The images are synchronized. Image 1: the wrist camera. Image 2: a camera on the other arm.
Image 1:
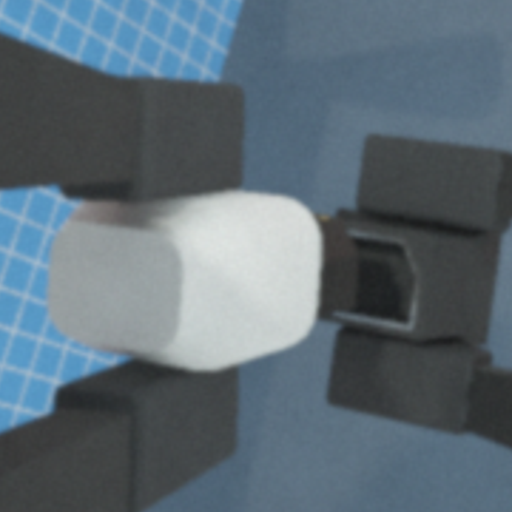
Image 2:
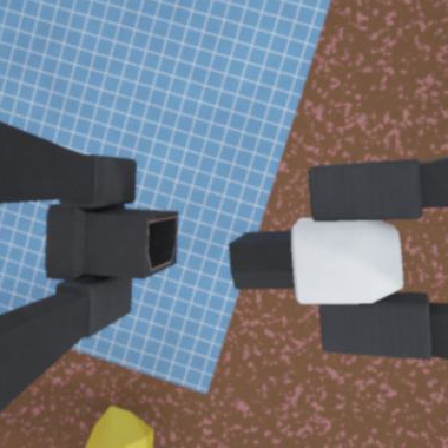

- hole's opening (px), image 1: [353, 275]
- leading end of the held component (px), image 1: [292, 253]
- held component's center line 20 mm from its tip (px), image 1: [192, 272]
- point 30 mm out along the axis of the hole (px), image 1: [229, 275]
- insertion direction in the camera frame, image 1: [0.39, 0.12, 0.91]
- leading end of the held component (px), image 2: [238, 260]
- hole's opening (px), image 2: [162, 242]
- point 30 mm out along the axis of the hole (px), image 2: [295, 252]
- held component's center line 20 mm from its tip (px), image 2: [333, 257]
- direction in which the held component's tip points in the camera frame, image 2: [-0.96, 0.07, 0.27]
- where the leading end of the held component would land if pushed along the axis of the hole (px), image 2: [161, 253]
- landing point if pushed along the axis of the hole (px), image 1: [359, 255]
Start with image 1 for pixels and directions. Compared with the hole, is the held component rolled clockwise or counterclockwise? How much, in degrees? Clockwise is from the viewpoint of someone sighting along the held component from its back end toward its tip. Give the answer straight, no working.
2 degrees counterclockwise
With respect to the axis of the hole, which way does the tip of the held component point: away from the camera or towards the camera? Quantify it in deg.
1 degree towards
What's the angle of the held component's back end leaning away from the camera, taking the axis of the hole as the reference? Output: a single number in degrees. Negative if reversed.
+1
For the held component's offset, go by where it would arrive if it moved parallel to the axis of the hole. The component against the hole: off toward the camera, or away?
toward the camera
